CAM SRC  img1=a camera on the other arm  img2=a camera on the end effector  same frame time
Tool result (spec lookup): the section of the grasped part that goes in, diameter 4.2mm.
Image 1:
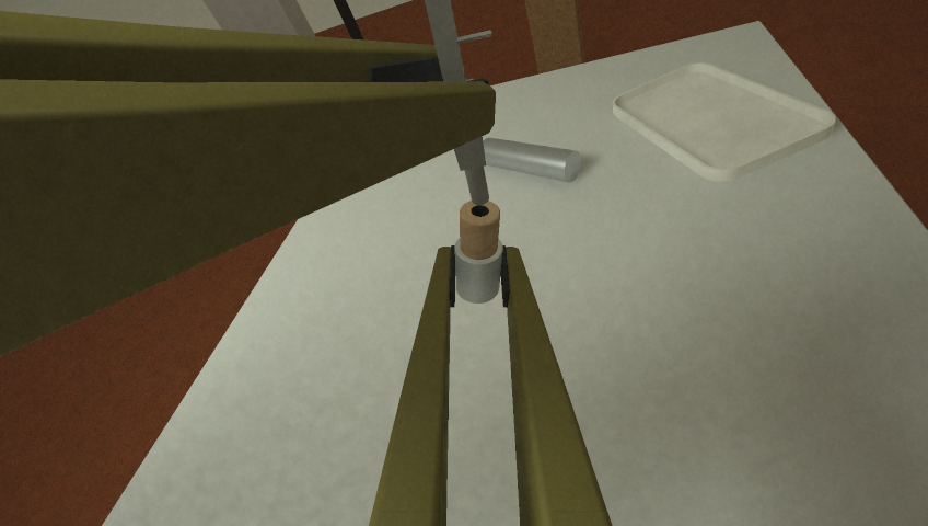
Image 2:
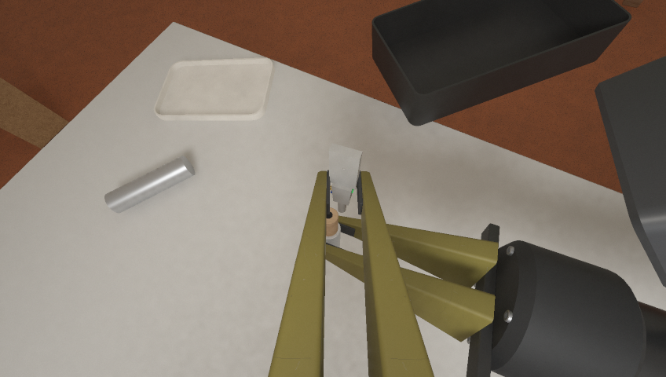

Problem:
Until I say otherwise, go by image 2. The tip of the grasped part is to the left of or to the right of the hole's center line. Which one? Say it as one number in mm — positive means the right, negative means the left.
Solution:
7

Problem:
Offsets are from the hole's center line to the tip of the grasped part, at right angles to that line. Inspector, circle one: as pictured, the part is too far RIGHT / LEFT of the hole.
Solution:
Right

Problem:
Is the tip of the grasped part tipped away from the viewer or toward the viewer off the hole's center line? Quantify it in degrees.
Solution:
11° away

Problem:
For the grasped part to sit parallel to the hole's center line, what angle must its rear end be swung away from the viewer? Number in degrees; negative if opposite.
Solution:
11

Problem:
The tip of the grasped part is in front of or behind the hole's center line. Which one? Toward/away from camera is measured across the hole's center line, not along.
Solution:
in front

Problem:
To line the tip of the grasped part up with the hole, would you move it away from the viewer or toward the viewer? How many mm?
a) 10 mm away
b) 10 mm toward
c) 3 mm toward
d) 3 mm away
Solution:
d
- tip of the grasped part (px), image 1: [480, 199]
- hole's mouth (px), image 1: [479, 210]
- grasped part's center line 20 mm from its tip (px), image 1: [464, 124]
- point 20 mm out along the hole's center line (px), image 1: [482, 142]
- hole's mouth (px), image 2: [328, 215]
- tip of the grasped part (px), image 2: [341, 209]
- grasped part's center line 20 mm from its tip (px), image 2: [343, 190]
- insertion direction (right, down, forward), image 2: [0.00, 0.64, 0.76]
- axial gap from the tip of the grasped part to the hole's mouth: 10 mm
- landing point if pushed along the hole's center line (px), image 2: [341, 220]
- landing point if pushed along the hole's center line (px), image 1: [479, 229]
